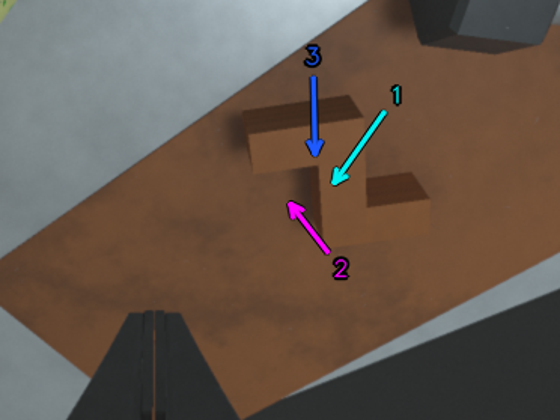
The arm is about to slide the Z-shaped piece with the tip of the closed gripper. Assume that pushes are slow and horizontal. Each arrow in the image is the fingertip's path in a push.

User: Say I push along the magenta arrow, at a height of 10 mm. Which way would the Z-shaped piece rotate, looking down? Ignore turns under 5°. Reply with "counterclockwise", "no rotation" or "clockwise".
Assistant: clockwise
